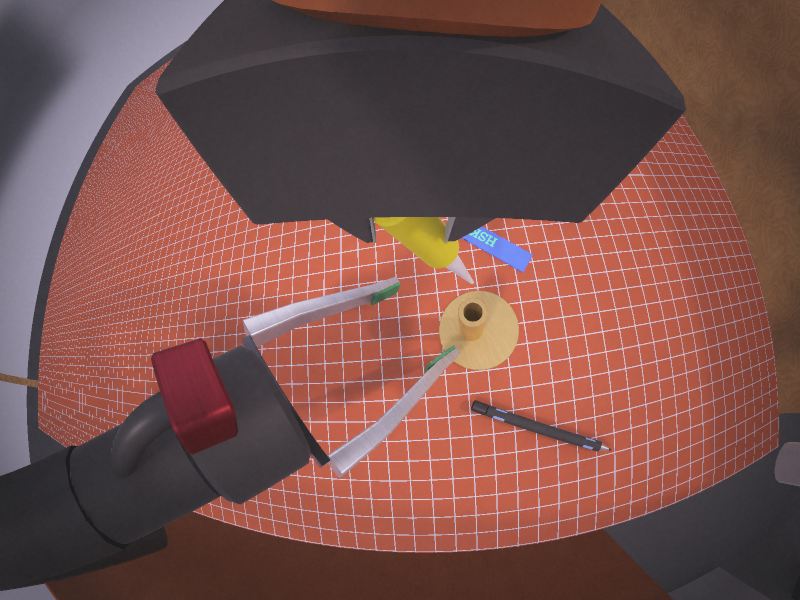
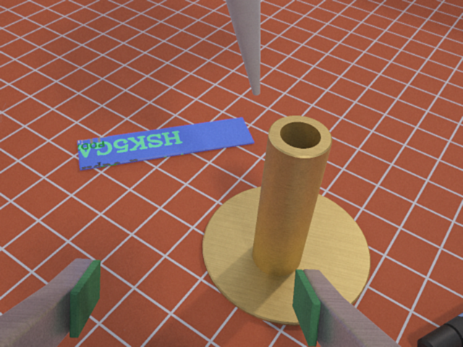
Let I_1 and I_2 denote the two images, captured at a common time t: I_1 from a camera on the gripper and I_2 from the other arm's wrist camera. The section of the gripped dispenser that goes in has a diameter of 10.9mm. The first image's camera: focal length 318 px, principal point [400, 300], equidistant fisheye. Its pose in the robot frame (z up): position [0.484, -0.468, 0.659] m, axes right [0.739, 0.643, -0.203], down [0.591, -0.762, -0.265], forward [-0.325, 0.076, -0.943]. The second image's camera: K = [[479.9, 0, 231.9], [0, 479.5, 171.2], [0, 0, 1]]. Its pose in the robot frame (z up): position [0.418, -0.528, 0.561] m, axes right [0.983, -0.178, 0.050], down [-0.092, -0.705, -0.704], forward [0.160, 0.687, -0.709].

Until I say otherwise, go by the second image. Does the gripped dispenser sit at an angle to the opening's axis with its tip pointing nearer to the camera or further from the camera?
further

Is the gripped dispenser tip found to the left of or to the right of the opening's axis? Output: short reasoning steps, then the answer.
Tip at [256, 92], opening at [300, 134]
Gap along the axis ≈ 6.2 mm
Pushed straight in, it lands at [254, 109]
Its miss has a component of 49.0 px to the left
Scale that way ≈ 3.48 px/mm
Offset = 49.0 / 3.48 = 14.1 mm
=> left

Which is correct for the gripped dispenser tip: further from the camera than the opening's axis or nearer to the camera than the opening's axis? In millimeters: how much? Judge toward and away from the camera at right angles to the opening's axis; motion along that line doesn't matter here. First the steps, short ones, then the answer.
The second image: tip at [256, 92], opening at [300, 134]
The first image: tip at [472, 282], opening at [472, 312]
Let g be the gap along the axis, d the offset away from the second image's camera, and s the offset to the right in the second image
s ≈ -14.1 mm
In the second image it looks 9.6 mm out along the axis: 0.77 g + 0.64 d + 0.04 s = 9.6
In the first image it looks -1.8 mm across the axis (right is positive): 0.8 d + 0.61 s = -1.8
Solving: g = 6.1 mm, d = 8.5 mm
=> further, 8.5 mm

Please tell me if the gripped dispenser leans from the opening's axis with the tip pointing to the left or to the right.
right
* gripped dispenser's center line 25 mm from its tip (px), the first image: [458, 268]
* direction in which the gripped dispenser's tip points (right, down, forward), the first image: [0.48, 0.24, 0.84]
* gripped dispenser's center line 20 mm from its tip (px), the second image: [248, 40]
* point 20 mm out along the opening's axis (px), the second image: [312, 74]
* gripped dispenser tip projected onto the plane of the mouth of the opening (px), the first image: [471, 285]
